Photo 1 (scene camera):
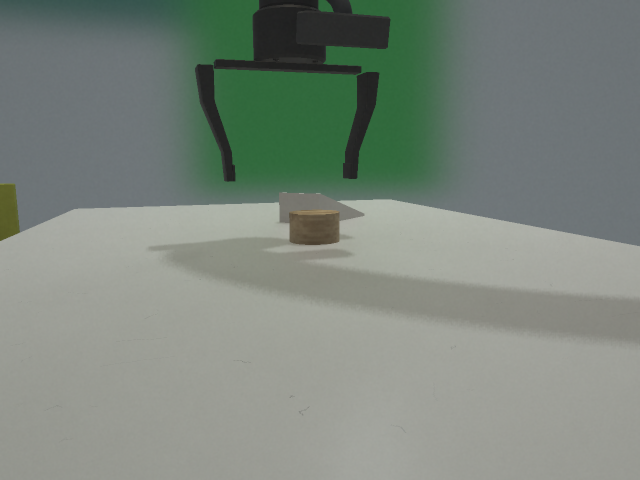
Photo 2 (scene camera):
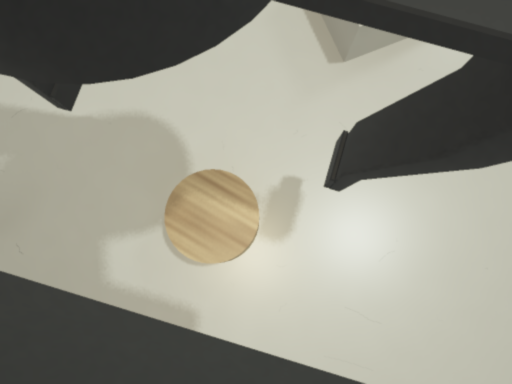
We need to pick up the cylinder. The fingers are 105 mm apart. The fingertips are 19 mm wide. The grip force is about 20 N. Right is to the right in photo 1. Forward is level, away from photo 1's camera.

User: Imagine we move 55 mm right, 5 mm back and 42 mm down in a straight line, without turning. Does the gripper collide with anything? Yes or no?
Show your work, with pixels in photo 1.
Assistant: Path of the gripper's tip: [292, 179] to [354, 226]
Height above the table: 52 mm to 10 mm
After 58 mm, a finger hits the cylinder at [289, 212].
Answer: Yes
